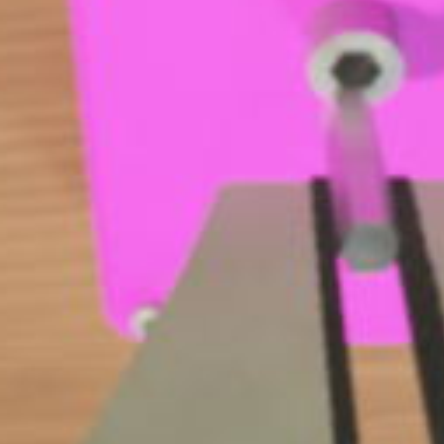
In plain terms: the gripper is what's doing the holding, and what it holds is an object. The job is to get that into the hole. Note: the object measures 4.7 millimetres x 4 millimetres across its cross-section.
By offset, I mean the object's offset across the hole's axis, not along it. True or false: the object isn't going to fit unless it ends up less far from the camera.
True
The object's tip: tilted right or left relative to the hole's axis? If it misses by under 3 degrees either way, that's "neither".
neither
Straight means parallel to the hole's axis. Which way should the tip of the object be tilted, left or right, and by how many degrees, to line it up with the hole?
Right, 2 degrees
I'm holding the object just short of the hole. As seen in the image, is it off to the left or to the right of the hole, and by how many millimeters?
To the left, 1.0 mm
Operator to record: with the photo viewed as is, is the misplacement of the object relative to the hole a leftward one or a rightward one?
Leftward
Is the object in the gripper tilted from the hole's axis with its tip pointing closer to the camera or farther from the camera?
Farther
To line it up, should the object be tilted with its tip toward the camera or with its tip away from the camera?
Tilt it 21° with its tip toward the camera.
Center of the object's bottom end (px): (347,111)
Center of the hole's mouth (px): (355,70)
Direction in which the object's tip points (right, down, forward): [0.00, -0.17, 0.98]
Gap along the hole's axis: 2.6 mm
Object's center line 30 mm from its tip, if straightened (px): (361,370)
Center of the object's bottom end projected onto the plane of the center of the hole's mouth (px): (346,92)
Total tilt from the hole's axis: 21 degrees
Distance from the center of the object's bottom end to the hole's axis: 2.6 mm
